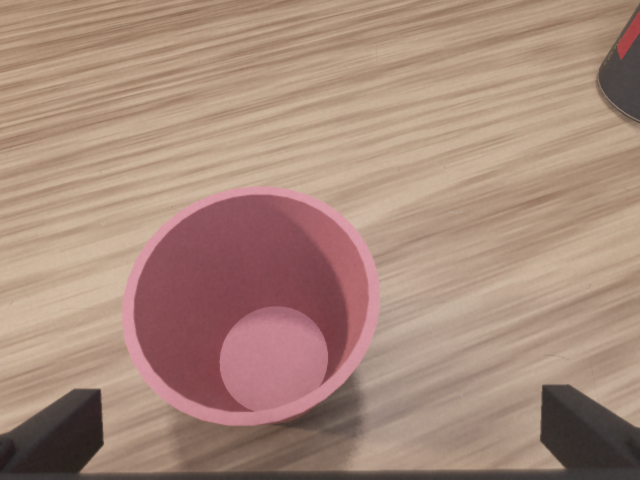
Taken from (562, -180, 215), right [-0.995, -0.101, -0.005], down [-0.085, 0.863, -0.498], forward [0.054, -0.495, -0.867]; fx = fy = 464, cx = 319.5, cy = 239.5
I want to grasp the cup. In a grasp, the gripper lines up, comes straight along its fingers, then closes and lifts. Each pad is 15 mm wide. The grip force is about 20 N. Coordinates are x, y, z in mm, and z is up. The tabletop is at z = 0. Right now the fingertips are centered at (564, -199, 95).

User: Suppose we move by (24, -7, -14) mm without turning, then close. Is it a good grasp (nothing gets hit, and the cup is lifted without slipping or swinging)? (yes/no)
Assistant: no

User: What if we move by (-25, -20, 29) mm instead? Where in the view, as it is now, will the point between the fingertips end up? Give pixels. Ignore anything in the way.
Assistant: (448, 303)
